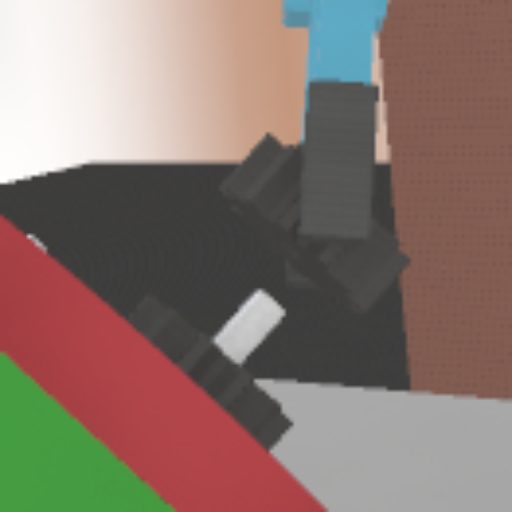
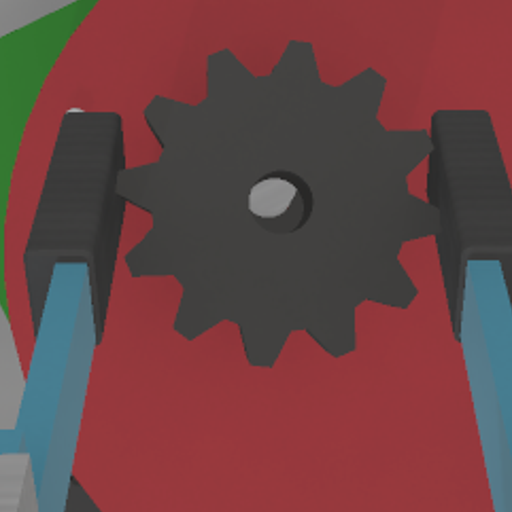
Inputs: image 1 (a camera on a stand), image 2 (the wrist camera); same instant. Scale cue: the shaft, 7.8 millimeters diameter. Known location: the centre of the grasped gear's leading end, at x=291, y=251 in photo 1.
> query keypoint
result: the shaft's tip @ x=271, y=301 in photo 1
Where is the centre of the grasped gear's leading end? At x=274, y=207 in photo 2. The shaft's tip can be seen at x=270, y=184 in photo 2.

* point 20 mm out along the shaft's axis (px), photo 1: x=333, y=232
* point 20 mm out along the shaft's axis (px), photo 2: x=272, y=173
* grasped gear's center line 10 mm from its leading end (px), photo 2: x=279, y=204
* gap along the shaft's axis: 10.8 mm
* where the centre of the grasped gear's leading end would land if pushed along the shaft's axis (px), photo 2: x=272, y=211
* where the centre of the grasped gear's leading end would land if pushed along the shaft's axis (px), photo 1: x=257, y=289
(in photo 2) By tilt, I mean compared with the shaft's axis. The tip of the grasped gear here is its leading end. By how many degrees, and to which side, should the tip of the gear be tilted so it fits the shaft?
2° to the right
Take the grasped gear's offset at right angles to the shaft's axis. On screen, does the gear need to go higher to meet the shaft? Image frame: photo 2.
Yes
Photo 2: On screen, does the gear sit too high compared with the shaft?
No
